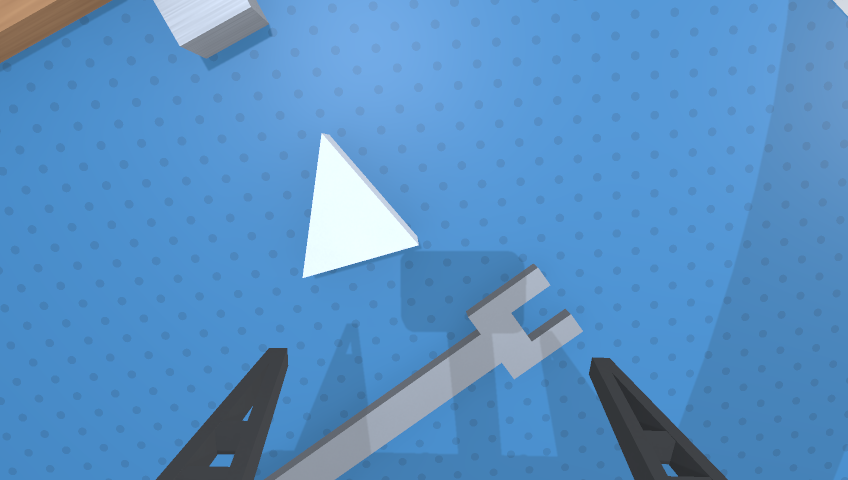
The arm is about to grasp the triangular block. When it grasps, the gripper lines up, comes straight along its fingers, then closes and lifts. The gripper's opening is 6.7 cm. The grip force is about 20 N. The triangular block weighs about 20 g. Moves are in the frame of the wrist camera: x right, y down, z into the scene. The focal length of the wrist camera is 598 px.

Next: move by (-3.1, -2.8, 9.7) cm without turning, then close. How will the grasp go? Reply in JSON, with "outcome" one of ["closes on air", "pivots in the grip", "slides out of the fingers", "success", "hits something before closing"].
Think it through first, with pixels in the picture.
Open fingertips: (263, 232) and (438, 239)
Their height above the table: 0.5 cm
Way in: clear.
The fingers overlap it by 1.8 cm from their tips.
Width at the pads: 4.0 cm
Once gripped, the pads press on it about 5° from head-on.
Weight: about 20 g
Center of mass: (350, 216)
The pads can hold that.
Answer: {"outcome": "success"}
